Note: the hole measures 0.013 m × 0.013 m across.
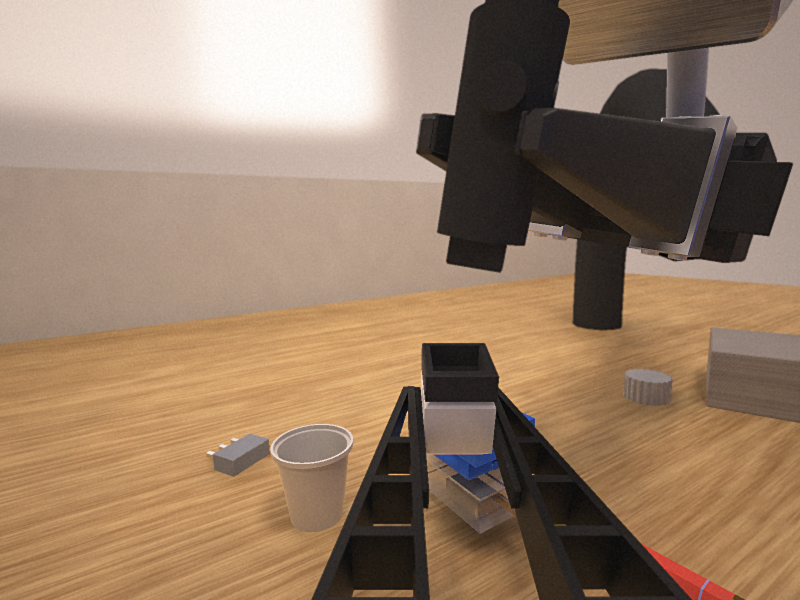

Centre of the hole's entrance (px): (457, 357)
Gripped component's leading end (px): (475, 265)
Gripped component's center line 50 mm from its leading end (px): (518, 20)
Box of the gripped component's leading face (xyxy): [447, 258, 501, 272]
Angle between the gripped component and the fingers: 90 degrees
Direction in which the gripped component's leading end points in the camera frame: [-0.13, 0.96, 0.23]
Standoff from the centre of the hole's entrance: 24 mm
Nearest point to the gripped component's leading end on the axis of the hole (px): (463, 265)
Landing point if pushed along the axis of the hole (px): (469, 357)
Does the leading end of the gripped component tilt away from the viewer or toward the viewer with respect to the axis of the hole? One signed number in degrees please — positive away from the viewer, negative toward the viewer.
-9
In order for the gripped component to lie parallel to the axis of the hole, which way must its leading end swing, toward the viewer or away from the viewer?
Away
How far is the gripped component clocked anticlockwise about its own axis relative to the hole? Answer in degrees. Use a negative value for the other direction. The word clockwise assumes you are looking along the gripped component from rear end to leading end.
-16
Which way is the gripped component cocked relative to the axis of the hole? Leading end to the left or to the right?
Left
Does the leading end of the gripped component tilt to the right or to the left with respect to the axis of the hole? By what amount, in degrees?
Left, 6 degrees
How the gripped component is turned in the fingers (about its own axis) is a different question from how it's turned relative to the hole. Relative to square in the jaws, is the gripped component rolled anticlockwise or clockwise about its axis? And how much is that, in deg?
Anticlockwise, 29 degrees
